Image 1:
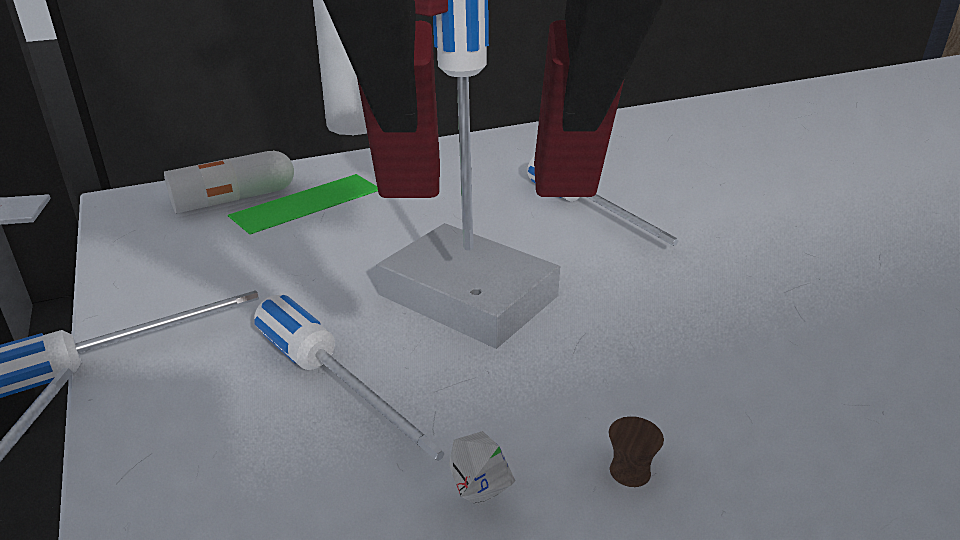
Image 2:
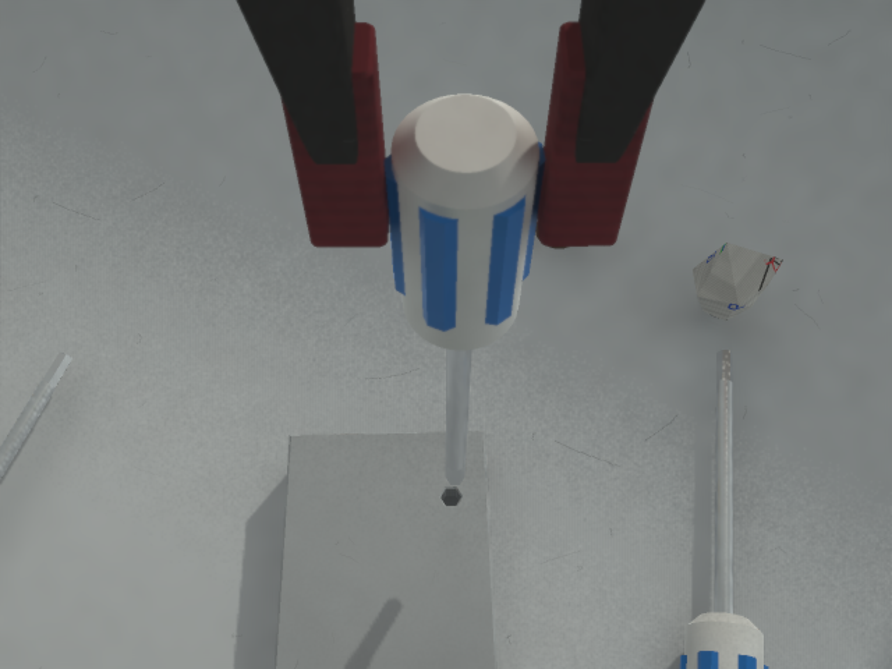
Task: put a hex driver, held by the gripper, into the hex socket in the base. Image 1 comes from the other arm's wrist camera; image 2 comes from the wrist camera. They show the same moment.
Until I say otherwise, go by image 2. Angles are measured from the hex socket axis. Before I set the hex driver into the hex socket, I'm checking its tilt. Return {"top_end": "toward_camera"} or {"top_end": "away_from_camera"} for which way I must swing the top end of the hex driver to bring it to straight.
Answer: {"top_end": "away_from_camera"}

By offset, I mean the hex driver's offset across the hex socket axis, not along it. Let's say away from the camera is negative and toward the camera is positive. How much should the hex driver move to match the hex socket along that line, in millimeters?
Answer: -3 mm

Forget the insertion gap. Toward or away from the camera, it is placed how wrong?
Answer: Too much toward the camera

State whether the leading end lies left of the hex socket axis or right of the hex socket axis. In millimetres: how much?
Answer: 1 mm right

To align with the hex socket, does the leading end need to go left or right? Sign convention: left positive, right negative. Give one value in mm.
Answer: 1
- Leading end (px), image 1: (468, 248)
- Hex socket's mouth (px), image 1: (475, 291)
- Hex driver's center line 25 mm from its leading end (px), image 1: (466, 195)
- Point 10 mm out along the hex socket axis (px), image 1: (475, 272)
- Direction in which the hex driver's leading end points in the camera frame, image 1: [0.03, 0.86, 0.51]
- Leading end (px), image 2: (455, 477)
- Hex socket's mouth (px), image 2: (450, 496)
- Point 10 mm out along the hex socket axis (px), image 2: (451, 481)
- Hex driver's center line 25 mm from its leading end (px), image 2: (456, 434)
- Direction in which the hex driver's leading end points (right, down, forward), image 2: [0.00, 0.49, 0.87]
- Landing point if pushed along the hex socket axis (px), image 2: (454, 509)
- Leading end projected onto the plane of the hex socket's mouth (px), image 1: (468, 289)

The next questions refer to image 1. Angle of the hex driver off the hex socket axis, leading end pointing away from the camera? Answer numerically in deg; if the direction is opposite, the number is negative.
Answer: -1.1

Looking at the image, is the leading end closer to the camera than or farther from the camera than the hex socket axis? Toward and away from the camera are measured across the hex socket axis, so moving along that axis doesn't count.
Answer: Farther

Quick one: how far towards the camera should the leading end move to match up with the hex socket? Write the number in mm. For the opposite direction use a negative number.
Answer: 1
